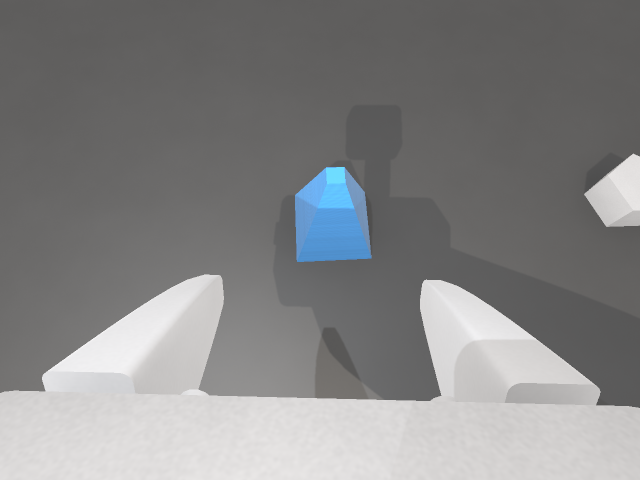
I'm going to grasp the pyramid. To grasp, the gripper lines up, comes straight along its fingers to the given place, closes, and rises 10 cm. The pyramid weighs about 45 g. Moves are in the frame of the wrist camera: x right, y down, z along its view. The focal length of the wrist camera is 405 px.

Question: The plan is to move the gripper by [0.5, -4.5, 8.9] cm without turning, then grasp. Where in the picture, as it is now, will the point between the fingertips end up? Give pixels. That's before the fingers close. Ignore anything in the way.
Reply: [331, 179]

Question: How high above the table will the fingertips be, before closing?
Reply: 5.1 cm

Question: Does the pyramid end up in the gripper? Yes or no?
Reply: Yes
